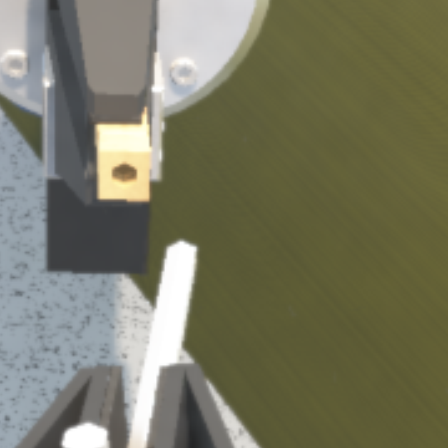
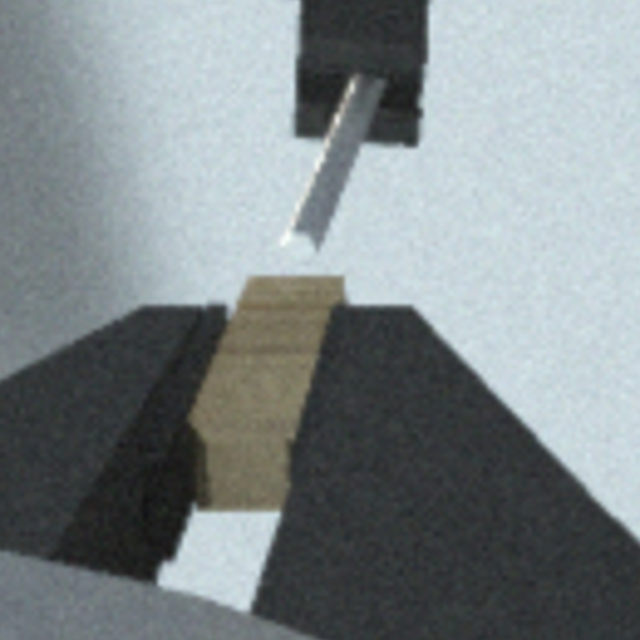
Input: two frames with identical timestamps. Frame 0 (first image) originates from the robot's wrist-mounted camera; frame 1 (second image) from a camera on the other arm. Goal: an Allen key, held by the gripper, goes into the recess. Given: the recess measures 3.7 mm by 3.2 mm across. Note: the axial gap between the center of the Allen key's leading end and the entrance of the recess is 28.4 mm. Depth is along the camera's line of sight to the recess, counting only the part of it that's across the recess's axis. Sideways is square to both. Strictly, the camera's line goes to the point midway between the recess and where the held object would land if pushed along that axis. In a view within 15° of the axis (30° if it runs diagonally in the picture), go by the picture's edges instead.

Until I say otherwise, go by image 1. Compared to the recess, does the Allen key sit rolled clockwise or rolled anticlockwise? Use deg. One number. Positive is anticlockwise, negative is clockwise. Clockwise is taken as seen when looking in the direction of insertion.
7
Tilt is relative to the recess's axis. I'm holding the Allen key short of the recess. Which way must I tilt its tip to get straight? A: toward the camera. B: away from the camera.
B
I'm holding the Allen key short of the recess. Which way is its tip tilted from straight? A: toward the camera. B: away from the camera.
A
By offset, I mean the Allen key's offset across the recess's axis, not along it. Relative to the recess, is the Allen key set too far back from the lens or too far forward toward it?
Too far forward toward the lens, 3.1 mm.
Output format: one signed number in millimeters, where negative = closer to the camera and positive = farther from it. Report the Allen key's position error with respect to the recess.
-3.1
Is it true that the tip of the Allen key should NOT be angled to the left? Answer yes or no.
no
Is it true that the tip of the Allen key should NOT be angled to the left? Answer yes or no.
no
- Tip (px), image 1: (182, 253)
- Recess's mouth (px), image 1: (124, 175)
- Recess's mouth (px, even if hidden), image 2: (299, 317)
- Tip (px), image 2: (299, 248)
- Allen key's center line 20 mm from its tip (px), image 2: (342, 146)
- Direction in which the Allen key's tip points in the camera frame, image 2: [-0.09, 0.57, -0.82]
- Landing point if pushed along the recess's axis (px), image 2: (251, 385)
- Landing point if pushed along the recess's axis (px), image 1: (168, 149)
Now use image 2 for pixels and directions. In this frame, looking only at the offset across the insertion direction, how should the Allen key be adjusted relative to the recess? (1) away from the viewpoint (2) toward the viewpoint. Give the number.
2
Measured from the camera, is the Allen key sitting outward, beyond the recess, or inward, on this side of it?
Outward
